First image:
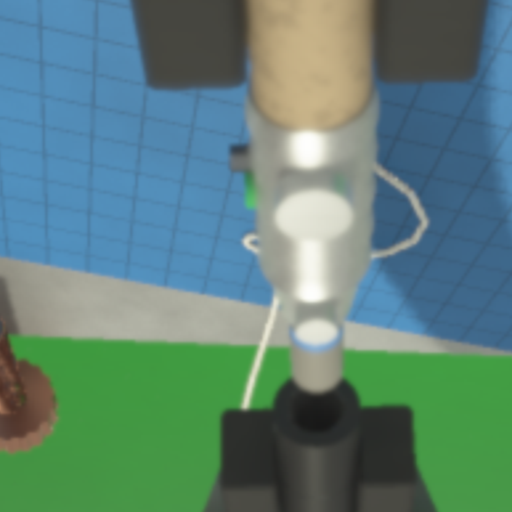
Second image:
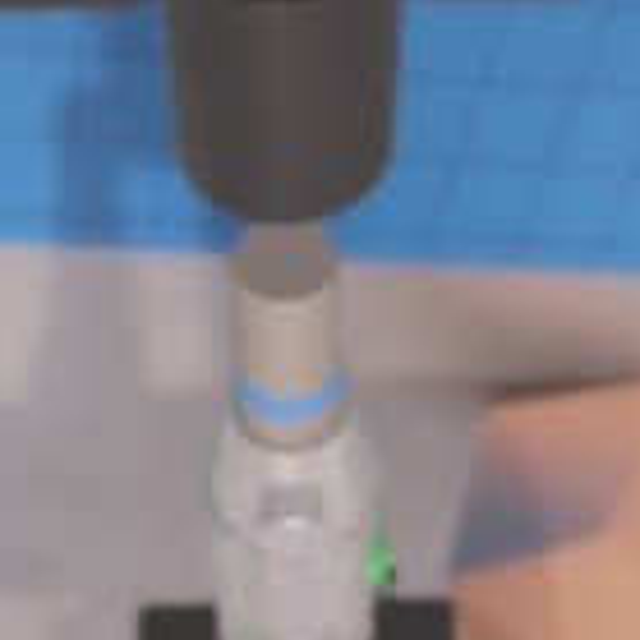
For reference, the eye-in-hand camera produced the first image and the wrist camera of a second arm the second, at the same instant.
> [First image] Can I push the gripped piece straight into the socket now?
Yes. It's lined up and straight, so guide it straight in.
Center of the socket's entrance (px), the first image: (316, 408)
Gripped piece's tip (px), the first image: (317, 370)
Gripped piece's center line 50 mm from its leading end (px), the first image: (311, 77)
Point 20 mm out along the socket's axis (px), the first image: (314, 326)
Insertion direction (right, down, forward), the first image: [0.03, 0.39, 0.92]
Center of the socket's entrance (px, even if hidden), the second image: (284, 135)
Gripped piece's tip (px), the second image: (284, 259)
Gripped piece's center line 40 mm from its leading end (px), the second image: (294, 585)
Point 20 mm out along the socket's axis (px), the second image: (290, 351)
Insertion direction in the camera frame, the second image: [-0.02, -0.38, -0.93]
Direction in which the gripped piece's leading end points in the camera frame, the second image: [-0.02, -0.38, -0.93]
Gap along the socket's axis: 10 mm
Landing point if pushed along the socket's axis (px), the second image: (281, 139)
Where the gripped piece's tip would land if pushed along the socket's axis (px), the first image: (318, 409)
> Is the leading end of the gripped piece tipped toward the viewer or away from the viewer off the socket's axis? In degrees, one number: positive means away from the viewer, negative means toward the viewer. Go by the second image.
0
